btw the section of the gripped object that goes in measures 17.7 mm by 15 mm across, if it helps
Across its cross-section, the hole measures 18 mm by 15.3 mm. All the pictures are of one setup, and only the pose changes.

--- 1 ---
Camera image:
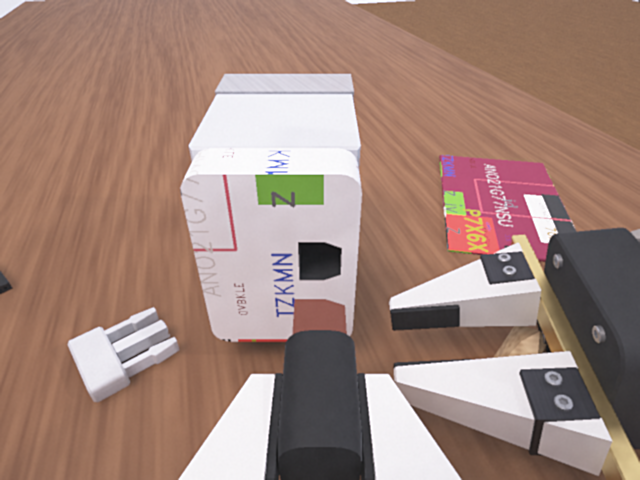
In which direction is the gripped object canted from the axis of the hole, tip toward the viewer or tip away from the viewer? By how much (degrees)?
0 degrees
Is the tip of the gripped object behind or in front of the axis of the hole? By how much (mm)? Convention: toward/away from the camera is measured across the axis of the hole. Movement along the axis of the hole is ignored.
0 mm
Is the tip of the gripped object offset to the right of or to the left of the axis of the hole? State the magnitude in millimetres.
0 mm
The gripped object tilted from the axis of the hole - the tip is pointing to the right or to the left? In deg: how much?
0 degrees

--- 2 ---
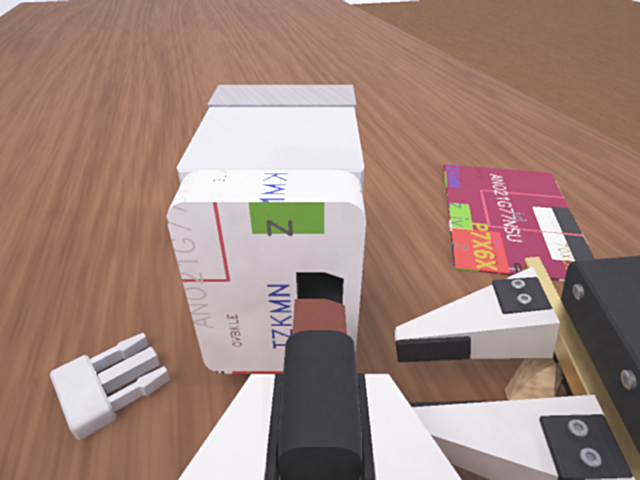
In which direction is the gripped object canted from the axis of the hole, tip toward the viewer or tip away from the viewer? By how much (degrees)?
0 degrees
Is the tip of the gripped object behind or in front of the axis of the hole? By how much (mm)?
0 mm
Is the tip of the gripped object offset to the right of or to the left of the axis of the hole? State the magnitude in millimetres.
0 mm
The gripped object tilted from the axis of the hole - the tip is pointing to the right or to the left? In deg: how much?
0 degrees
